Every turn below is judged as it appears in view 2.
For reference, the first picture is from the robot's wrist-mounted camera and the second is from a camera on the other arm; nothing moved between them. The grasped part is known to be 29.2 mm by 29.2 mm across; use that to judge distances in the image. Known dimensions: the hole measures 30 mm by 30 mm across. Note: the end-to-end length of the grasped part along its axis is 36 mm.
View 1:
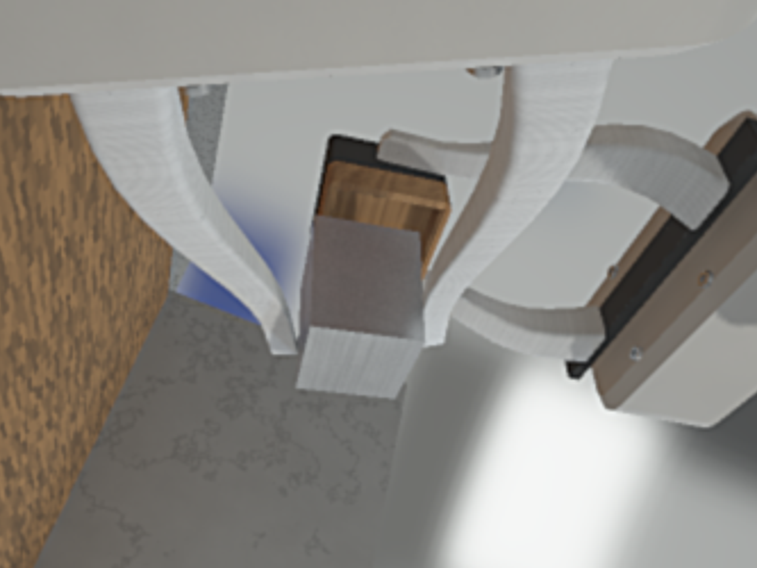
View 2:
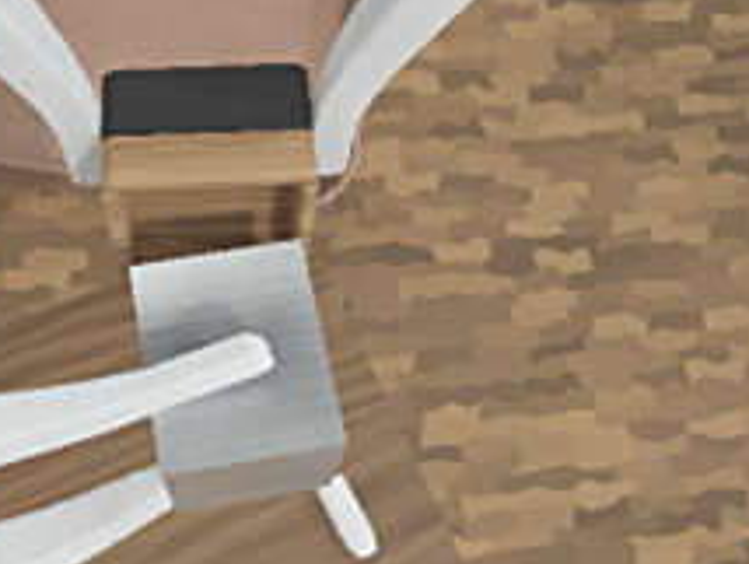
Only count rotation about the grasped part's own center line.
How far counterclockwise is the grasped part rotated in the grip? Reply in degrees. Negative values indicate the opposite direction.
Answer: -14
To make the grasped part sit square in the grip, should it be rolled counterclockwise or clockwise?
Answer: counterclockwise
